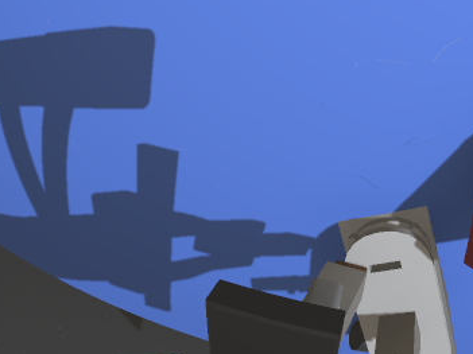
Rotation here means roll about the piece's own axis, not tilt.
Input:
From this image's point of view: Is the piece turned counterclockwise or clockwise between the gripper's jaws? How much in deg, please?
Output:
1° counterclockwise

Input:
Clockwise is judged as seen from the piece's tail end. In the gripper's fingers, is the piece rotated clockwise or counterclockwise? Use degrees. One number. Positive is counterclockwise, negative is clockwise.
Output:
1
